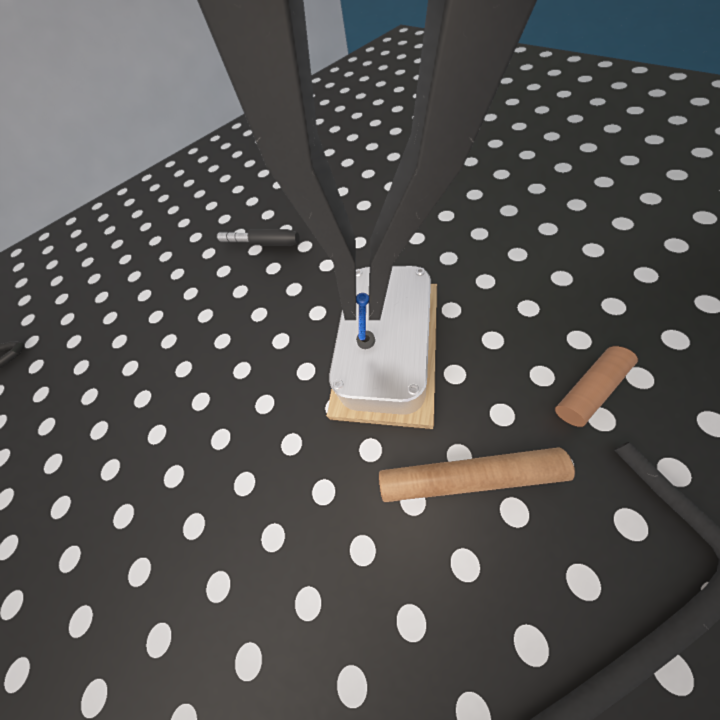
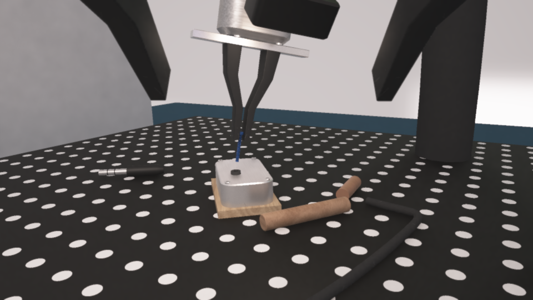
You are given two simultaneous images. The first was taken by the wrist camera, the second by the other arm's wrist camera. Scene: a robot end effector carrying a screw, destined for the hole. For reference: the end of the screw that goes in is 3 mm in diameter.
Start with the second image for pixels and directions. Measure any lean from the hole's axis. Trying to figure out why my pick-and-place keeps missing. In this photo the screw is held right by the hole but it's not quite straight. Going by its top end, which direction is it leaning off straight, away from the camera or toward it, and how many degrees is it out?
Away from the camera, 4°

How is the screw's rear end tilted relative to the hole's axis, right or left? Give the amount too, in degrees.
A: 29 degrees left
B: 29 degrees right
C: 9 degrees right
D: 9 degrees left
C

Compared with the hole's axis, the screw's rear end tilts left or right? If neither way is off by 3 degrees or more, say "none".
Right

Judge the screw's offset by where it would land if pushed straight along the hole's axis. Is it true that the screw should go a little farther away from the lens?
Yes

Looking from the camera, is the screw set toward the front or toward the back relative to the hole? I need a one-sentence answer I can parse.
It is set toward the front.
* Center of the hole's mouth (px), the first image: (365, 338)
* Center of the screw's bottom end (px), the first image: (362, 337)
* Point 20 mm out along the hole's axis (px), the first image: (357, 312)
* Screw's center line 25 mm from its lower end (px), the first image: (362, 298)
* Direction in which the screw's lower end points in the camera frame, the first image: [0.00, 0.48, 0.88]
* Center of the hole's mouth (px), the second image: (235, 170)
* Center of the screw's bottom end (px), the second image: (237, 161)
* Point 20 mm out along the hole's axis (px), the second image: (234, 148)
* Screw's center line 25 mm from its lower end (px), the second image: (240, 132)
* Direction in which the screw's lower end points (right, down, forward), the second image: [-0.14, 0.97, 0.18]
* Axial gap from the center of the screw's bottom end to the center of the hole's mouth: 0.0098 m
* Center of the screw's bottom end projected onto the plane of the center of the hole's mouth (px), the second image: (237, 172)
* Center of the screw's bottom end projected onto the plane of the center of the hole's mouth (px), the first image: (365, 348)
